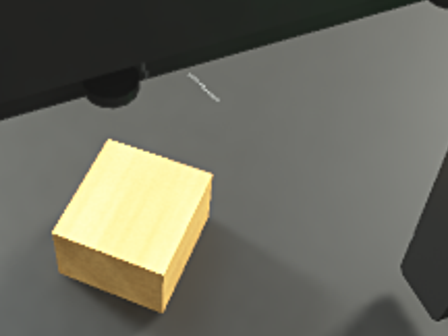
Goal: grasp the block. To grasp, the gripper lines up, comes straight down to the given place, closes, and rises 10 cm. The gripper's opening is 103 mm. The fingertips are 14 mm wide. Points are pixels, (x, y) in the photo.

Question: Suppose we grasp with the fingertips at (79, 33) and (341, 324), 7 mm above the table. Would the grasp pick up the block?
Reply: No.
